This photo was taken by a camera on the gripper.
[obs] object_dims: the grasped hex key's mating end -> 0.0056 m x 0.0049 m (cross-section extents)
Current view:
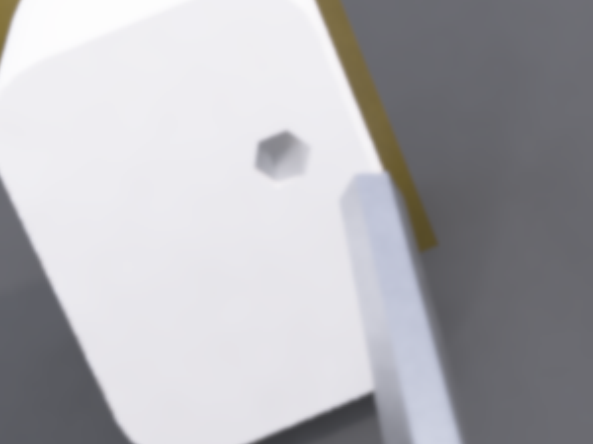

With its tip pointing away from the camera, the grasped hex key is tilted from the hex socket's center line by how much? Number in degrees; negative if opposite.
0
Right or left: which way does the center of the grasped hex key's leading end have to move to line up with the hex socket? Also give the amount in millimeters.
left, 6.9 mm
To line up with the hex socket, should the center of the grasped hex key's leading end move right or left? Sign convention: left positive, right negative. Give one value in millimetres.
6.9
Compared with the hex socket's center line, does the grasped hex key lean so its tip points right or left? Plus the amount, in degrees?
right, 3°
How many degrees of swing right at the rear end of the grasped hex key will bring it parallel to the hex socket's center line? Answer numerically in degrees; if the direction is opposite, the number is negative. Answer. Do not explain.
3
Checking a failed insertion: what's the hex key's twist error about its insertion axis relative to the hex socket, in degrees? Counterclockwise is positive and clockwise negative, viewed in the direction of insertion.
-21°
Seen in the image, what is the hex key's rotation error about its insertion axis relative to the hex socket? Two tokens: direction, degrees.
clockwise 21
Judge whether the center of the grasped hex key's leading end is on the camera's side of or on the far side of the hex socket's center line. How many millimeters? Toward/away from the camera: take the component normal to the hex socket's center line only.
camera's side, 1.6 mm
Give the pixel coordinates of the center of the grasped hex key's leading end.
[370, 196]
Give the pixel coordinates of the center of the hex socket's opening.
[282, 158]
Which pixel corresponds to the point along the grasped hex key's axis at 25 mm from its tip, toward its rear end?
[413, 381]
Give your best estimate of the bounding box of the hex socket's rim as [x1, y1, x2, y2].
[253, 130, 310, 185]
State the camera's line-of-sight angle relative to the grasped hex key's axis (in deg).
30°
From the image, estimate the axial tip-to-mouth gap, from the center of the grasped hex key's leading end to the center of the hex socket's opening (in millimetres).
14.3 mm
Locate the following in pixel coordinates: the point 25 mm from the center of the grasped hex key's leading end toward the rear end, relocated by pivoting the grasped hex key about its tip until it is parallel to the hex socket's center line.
[428, 375]
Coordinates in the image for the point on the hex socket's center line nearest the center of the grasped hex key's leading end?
[297, 234]
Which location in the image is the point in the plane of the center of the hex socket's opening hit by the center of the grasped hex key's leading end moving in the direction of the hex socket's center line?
[346, 124]
